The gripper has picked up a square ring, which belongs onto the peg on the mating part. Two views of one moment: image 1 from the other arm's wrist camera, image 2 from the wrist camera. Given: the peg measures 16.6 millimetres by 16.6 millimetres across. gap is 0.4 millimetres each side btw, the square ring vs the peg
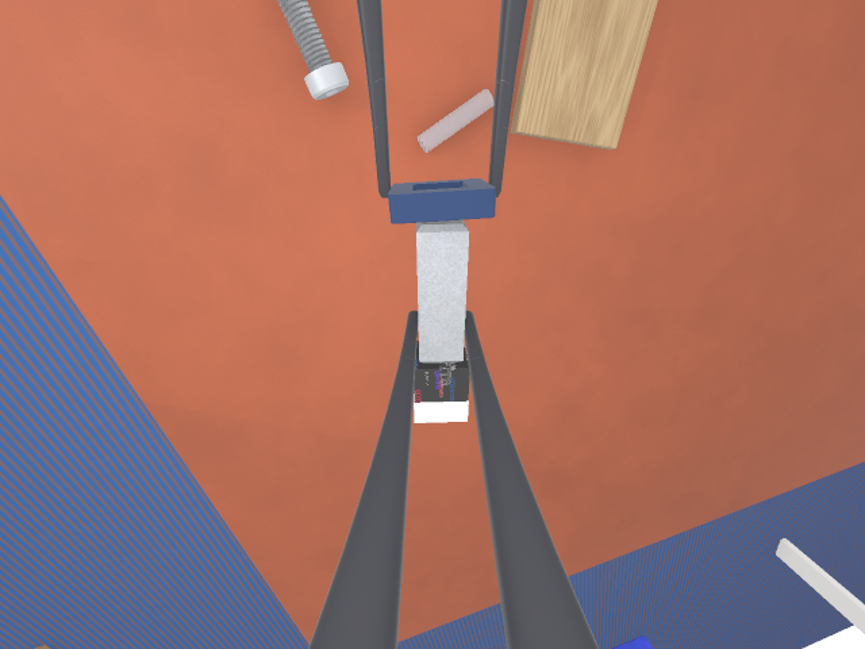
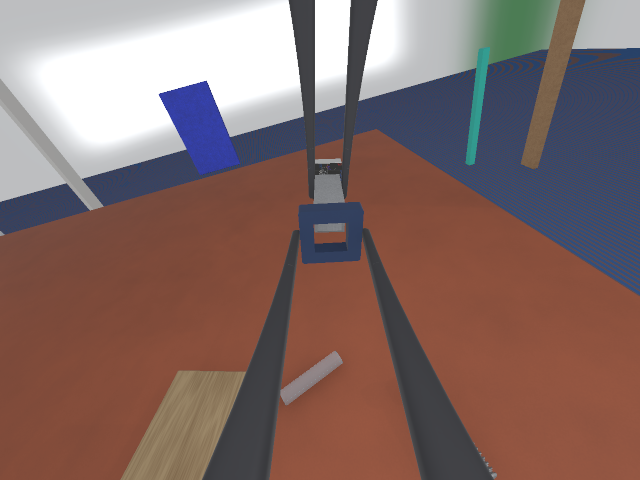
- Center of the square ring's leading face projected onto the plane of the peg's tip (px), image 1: [440, 216]
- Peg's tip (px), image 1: [441, 219]
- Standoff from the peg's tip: 1 mm
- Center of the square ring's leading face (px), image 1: [440, 211]
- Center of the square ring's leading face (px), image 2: [329, 229]
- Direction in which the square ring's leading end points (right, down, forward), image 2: [-0.05, -0.56, 0.83]
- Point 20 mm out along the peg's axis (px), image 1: [441, 152]
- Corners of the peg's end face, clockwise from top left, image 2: [317, 210], [341, 209], [341, 230], [318, 231]

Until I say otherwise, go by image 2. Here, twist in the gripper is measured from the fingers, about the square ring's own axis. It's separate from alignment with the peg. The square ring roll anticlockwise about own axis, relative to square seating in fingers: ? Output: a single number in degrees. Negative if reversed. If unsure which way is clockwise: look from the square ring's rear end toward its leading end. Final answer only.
0

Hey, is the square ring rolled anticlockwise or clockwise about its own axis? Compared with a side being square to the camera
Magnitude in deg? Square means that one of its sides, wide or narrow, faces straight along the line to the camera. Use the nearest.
Clockwise, 7°
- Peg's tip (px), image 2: [329, 220]
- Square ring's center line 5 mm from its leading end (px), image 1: [439, 196]
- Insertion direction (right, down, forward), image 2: [0.00, -0.53, 0.85]
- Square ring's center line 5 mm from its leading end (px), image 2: [330, 234]

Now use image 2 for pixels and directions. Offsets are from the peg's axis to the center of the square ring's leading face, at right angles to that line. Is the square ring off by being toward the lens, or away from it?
Away from the lens, 5 mm.

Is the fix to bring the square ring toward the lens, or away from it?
Toward the lens, 5 mm.
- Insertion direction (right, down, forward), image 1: [0.00, 0.87, 0.48]

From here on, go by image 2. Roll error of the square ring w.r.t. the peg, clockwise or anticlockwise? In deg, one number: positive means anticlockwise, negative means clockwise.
0

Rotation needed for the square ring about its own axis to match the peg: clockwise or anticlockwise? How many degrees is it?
0°
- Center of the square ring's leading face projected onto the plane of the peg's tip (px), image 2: [329, 228]

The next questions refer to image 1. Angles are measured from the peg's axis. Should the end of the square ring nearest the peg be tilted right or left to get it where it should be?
left

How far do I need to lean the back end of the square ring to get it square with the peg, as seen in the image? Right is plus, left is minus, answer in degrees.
3°
